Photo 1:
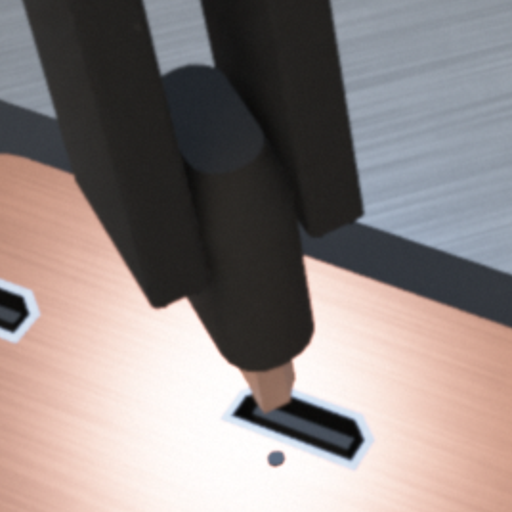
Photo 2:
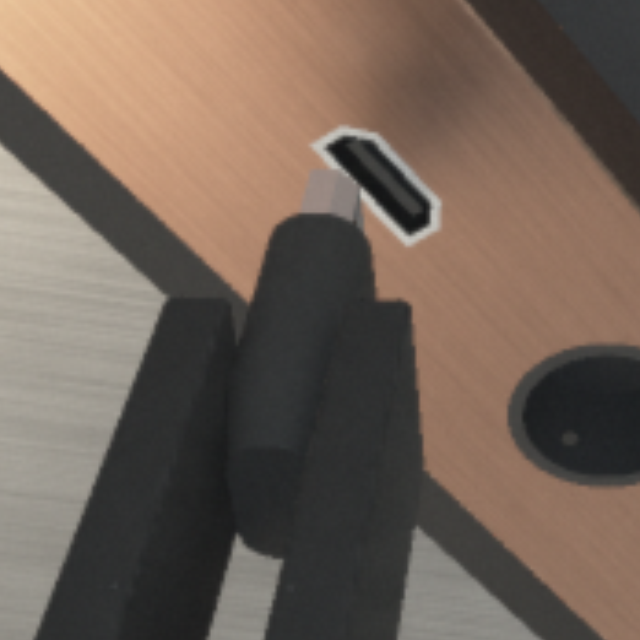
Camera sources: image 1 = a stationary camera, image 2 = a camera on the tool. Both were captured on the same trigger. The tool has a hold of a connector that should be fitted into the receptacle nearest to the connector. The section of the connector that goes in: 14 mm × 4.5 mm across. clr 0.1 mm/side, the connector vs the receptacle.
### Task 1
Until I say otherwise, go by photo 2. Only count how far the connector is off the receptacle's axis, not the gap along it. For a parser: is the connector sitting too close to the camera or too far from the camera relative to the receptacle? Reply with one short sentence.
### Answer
It is too close to the camera.

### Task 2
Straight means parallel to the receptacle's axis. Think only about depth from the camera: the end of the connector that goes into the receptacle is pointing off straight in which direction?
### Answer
Toward the camera

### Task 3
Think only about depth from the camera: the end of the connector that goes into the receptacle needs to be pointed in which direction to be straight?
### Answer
Away from the camera

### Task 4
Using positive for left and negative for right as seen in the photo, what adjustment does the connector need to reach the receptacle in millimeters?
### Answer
-3 mm

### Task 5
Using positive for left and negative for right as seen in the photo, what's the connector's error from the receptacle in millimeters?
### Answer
+3 mm

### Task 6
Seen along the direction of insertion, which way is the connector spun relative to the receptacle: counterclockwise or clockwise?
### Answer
It's spun clockwise.
